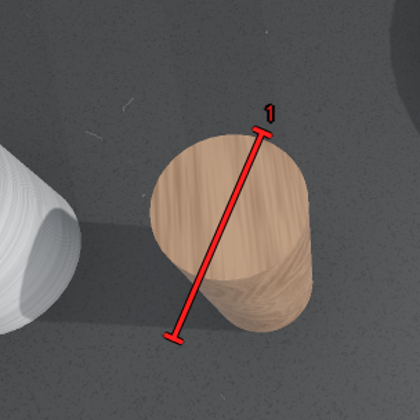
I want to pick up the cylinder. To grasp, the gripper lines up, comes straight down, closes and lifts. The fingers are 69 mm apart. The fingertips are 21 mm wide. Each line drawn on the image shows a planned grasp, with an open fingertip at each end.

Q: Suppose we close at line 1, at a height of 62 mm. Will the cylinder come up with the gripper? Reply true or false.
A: true
